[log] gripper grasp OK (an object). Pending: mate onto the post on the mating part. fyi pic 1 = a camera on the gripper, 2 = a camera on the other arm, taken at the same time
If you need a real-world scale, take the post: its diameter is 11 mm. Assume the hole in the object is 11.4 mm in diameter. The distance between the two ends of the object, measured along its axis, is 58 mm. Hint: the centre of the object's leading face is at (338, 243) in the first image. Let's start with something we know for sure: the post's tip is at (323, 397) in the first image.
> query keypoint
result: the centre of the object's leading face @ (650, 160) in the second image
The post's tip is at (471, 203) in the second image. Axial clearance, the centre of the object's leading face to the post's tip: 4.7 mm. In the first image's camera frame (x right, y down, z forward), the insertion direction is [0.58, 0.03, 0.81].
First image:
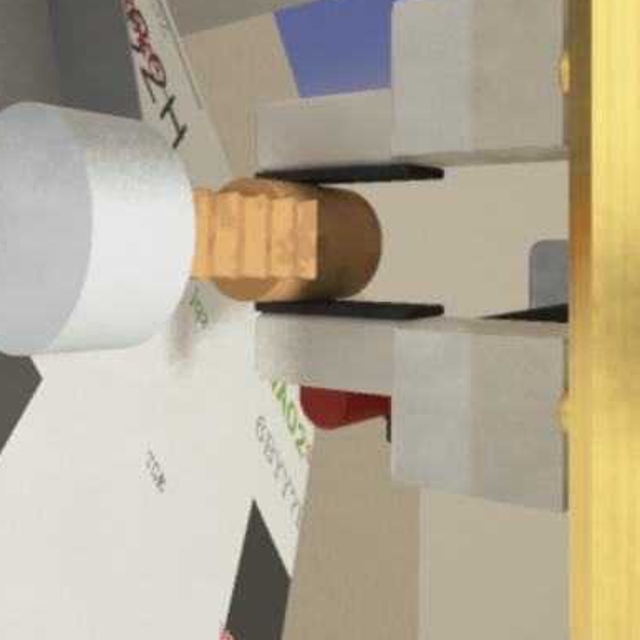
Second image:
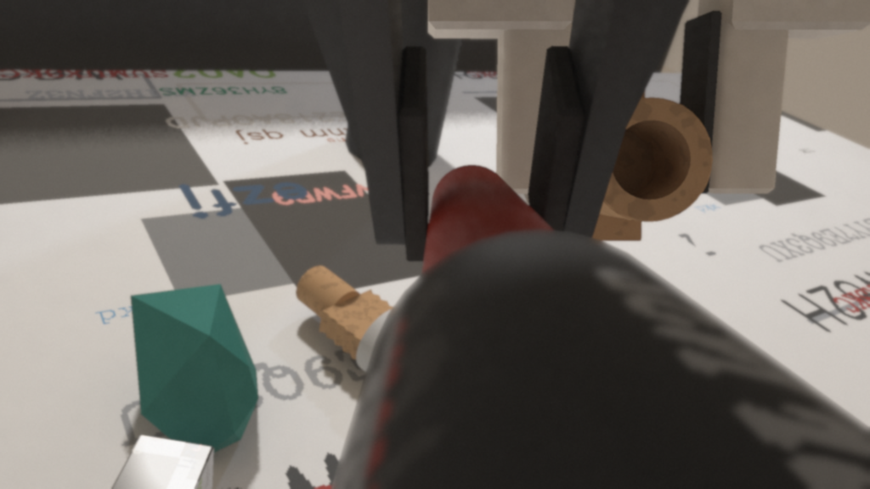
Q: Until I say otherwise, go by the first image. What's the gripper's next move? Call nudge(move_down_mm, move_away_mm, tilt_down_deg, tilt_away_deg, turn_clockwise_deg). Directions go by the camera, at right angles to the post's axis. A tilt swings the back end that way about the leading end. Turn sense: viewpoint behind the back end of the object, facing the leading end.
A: nudge(24.9, 9.0, 1, -6, 0)
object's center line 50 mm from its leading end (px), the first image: (75, 231)
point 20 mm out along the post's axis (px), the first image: (248, 413)
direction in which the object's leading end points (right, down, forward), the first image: [0.66, 0.03, 0.75]
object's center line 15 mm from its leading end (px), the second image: (623, 163)
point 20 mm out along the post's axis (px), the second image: (466, 188)
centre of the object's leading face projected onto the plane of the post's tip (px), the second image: (661, 162)
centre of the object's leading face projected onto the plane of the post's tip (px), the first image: (354, 244)
